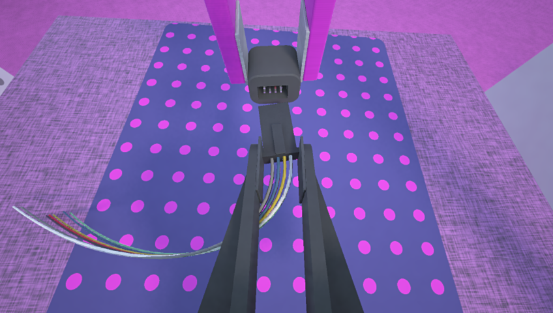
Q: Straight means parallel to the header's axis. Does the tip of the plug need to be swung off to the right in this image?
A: Yes.
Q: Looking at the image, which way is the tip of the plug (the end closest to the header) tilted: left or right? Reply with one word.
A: left
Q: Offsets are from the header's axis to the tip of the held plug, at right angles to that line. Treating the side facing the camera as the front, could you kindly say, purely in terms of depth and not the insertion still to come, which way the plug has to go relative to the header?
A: Toward the front
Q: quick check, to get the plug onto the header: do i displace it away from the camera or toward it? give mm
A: toward the camera, 3.2 mm
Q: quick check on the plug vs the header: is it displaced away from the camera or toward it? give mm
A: away from the camera, 3.2 mm
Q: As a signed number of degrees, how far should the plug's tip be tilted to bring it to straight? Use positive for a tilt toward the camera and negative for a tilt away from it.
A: -4°
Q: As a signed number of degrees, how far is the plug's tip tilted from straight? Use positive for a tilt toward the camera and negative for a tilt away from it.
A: +4°
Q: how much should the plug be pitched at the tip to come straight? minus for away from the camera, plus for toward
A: -4°
